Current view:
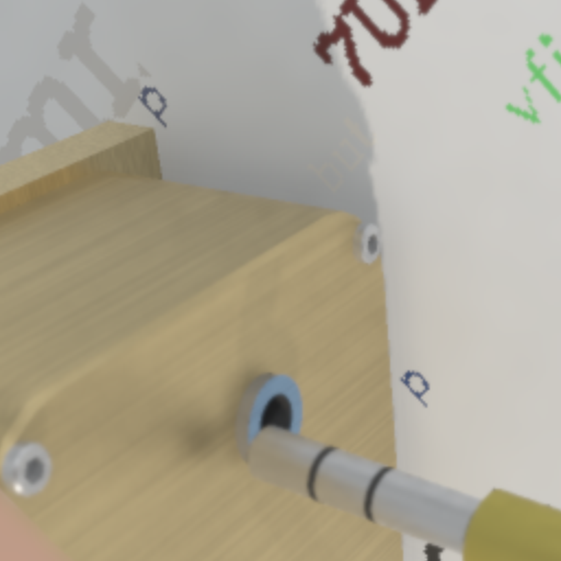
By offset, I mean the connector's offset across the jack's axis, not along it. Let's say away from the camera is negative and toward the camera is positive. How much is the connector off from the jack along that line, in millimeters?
+5.1 mm

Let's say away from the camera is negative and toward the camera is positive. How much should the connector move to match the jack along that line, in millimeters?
-5.1 mm

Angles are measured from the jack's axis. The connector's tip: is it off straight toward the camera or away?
Away, by 2.2°.

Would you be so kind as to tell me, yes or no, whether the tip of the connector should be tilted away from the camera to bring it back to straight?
No

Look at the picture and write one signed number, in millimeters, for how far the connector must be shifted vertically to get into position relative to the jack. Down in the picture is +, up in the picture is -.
-3.5 mm

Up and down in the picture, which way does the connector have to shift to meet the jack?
Up

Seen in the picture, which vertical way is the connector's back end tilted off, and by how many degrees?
Down, 5.6°
